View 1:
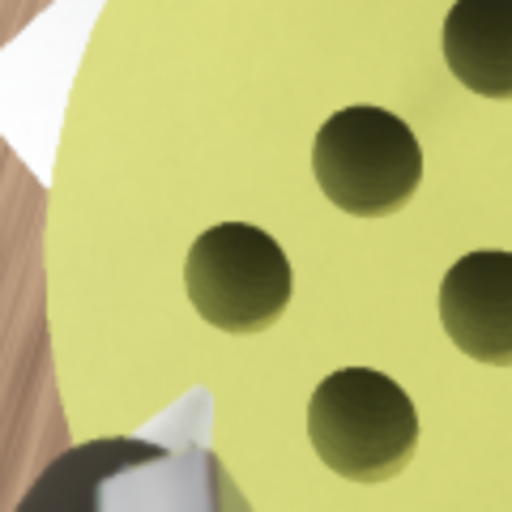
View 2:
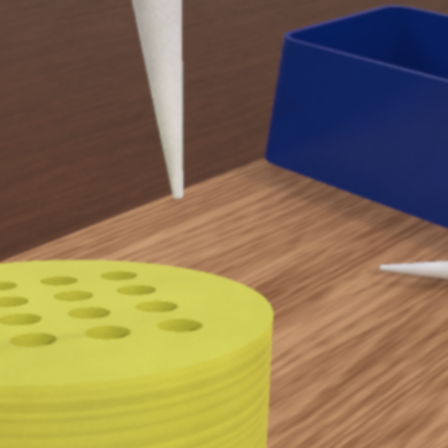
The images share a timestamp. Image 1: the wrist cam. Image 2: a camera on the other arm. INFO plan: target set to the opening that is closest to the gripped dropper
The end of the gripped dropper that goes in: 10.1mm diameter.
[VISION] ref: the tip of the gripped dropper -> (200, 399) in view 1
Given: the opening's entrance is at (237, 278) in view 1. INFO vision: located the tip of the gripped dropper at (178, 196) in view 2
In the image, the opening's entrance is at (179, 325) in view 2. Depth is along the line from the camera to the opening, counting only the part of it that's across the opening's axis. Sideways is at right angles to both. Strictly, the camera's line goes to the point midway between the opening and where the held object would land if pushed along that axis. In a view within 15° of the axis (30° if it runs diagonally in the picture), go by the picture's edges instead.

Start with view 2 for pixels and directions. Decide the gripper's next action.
Tilt the gripped dropper's back end 7 degrees right and 8 degrees to the far side, pivoting on its tip. Move the gripped dropper 0.7 mm right. Then slide it straight in.
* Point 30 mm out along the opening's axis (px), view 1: (187, 401)
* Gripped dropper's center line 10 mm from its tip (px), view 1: (186, 427)
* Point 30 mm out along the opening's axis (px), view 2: (181, 192)
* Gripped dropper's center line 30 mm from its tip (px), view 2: (162, 53)
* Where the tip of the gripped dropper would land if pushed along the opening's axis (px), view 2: (176, 324)
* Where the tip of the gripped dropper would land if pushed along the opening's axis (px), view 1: (246, 280)
